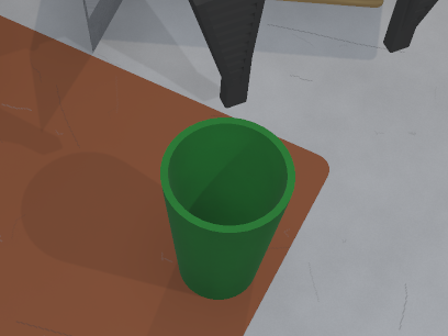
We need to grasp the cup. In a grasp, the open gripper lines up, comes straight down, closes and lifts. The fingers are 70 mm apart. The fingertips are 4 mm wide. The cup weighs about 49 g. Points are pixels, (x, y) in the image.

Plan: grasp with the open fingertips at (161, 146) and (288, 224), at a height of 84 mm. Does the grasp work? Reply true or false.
true
